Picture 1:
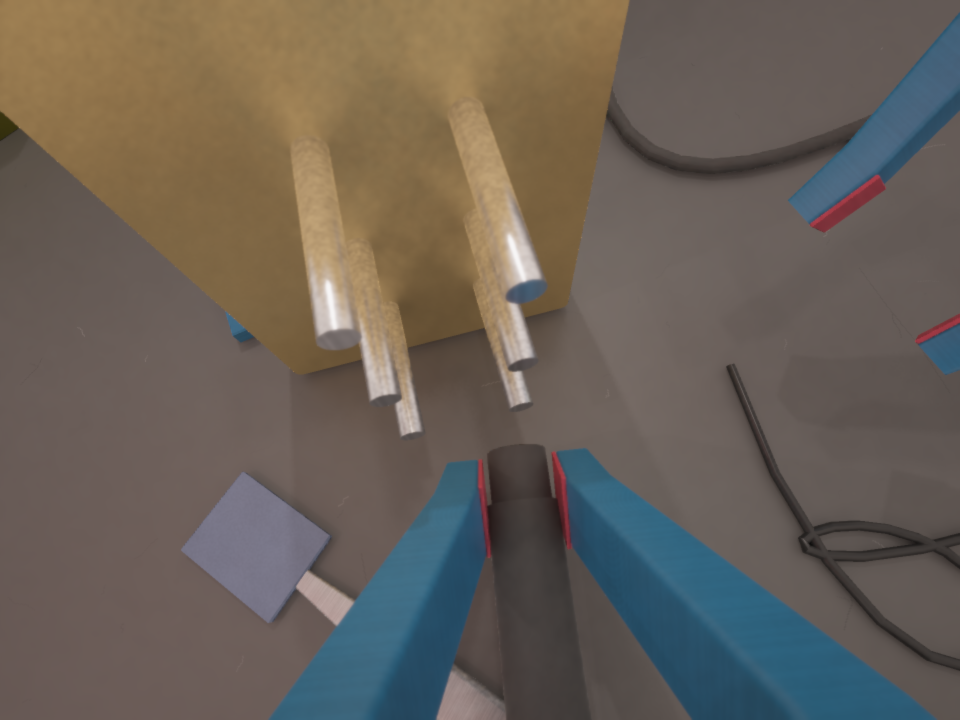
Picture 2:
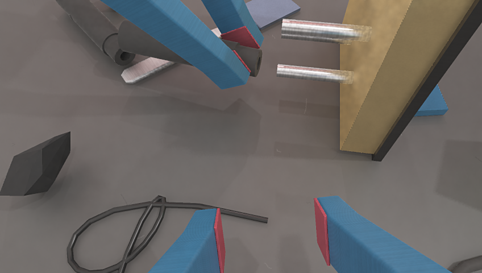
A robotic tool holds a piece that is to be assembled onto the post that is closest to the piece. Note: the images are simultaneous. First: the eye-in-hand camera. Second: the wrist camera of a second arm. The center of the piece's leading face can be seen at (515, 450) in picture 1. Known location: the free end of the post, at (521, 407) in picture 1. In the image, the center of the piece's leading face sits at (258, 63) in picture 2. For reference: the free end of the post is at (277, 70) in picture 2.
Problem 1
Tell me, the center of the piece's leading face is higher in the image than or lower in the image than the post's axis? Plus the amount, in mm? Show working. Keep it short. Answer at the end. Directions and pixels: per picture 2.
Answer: Leading end at (258, 63), post at (277, 70)
Gap along the axis ≈ 11.4 mm
Pushed straight on, it lands at (277, 65)
Its miss has a component of 4.9 px toward the top of the picture
Scale that way ≈ 1.75 px/mm
Offset = 4.9 / 1.75 = 2.8 mm
Answer: higher, 2.8 mm
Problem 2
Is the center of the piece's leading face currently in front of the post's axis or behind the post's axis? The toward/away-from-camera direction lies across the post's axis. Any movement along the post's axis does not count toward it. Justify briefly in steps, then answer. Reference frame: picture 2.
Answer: Picture 2: leading end at (258, 63), post at (277, 70)
Picture 1: leading end at (515, 450), post at (521, 407)
Let g be the gap along the axis, d the offset away from picture 2's camera, and s the offset downward in picture 2
s ≈ -2.8 mm
In picture 2 it looks 11.4 mm out along the axis: 1.0 g - 0.01 d = 11.4
In picture 1 it looks -4.9 mm across the axis (right is positive): -0.75 d + 0.66 s = -4.9
Solving: g = 11.4 mm, d = 4.1 mm
Answer: behind
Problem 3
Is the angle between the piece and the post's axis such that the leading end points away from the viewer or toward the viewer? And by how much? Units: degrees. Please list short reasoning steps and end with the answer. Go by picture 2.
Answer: Leading end at (258, 63)
50 mm back along its center line: (180, 47)
If it were straight, that would be at (176, 55)
The difference has a component of 2.8 px away from the viewer
At about 0.47 px/mm, that's 2.8 / 0.47 = 6.0 mm
Its back end leans asin(6.0 / 50) = 7° that way, so its leading end points toward the viewer
Answer: toward, 7°
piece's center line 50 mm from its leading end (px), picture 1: (540, 656)
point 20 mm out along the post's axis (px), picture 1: (541, 475)
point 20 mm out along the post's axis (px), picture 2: (243, 66)
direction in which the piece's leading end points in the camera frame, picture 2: [0.95, 0.24, -0.18]
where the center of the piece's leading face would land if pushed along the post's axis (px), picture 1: (505, 412)
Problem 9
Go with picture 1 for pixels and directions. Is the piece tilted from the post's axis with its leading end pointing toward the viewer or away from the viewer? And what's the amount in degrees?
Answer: 0°
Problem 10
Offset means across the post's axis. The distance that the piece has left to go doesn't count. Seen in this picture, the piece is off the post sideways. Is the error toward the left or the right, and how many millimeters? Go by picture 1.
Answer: Toward the left, 4.9 mm
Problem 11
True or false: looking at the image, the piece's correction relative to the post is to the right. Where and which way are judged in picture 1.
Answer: True
